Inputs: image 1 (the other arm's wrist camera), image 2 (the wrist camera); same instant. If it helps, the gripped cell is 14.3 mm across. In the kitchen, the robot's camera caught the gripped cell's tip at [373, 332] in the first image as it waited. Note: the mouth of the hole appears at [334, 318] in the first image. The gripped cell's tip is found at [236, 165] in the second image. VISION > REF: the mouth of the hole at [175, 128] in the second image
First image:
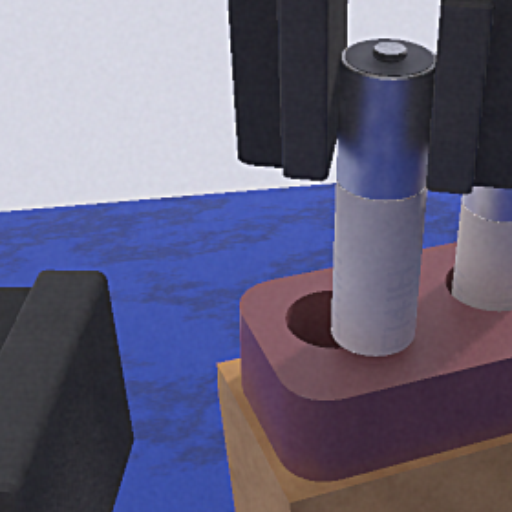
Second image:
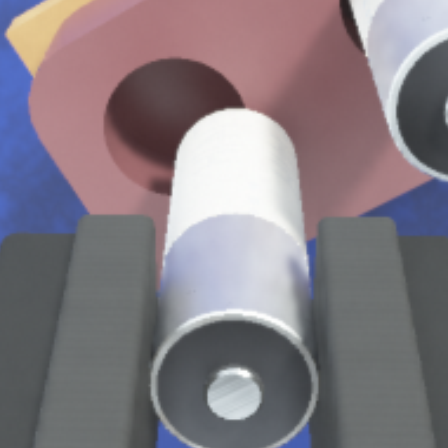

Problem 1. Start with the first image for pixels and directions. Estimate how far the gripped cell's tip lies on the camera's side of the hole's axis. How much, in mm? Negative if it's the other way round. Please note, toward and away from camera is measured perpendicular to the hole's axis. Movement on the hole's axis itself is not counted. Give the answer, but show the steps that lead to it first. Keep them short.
The first image: tip at [373, 332], hole at [334, 318]
The second image: tip at [236, 165], hole at [175, 128]
Let g be the gap along the axis, d the offset away from the first image's camera, and s the offset to the right in the first image
s ≈ 6.7 mm
In the first image it looks -2.1 mm out along the axis: 0.8 g + 0.59 d - 0.01 s = -2.1
In the second image it looks 3.3 mm out along the axis: 0.34 g - 0.91 d - 0.22 s = 3.3
Solving: g = 1.0 mm, d = -4.9 mm
Answer: 4.9
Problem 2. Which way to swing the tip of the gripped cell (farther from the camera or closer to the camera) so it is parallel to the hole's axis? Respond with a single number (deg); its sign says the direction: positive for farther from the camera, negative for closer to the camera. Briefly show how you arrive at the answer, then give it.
If it were straight, the gripped cell would be seen about 53° from end-on
It's seen about 53° from end-on
Its rear end leans 53 - 53 = 0°
Answer: 0
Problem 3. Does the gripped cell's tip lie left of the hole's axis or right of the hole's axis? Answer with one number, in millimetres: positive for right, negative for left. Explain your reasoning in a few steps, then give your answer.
Tip at [373, 332], hole at [334, 318]
Gap along the axis ≈ 1.1 mm
Pushed straight in, it lands at [372, 337]
Its miss has a component of 39.0 px right
Scale that way ≈ 5.78 px/mm
Offset = 39.0 / 5.78 = 6.7 mm
Answer: 6.7
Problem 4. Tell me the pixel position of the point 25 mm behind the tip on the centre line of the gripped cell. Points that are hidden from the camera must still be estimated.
[380, 205]
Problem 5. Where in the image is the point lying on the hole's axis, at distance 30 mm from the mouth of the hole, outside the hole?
[339, 166]
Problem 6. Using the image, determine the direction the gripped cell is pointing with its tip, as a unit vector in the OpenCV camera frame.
[-0.03, 0.80, 0.60]
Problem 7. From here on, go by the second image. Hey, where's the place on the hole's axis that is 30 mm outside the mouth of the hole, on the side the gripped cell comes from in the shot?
[161, 235]
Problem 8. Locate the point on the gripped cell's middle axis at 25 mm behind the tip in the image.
[235, 257]
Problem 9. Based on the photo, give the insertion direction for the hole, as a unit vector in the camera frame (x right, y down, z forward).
[0.05, -0.45, 0.89]
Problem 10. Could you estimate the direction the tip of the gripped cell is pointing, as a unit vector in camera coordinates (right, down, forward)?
[0.05, -0.45, 0.89]
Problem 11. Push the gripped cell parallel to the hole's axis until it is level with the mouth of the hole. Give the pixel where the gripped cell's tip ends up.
[236, 162]
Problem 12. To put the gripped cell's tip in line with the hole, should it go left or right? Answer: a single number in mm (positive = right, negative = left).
-7.4
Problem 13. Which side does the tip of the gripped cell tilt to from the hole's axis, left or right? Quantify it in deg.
0°
